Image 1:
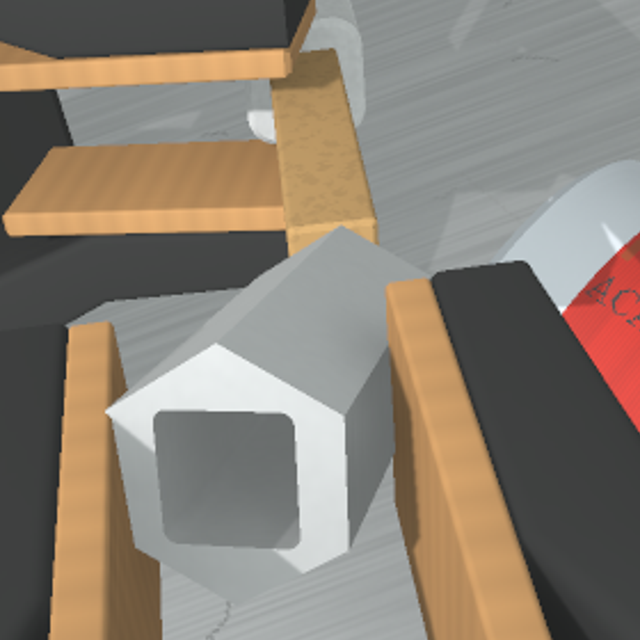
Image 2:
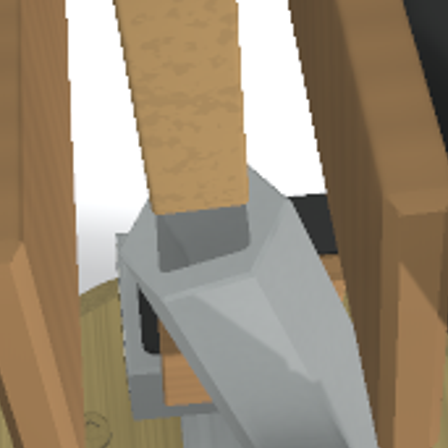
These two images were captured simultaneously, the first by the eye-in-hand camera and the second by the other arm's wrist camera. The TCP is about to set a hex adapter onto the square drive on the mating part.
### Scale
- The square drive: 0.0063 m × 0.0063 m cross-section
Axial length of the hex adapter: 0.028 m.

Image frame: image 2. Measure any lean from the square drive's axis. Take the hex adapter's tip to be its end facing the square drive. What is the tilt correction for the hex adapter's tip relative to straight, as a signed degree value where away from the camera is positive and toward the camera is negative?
-16°

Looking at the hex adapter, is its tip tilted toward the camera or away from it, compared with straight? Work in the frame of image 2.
away

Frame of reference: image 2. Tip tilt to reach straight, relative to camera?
16° toward the camera.

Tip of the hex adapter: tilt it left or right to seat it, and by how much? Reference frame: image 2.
Right by 16°
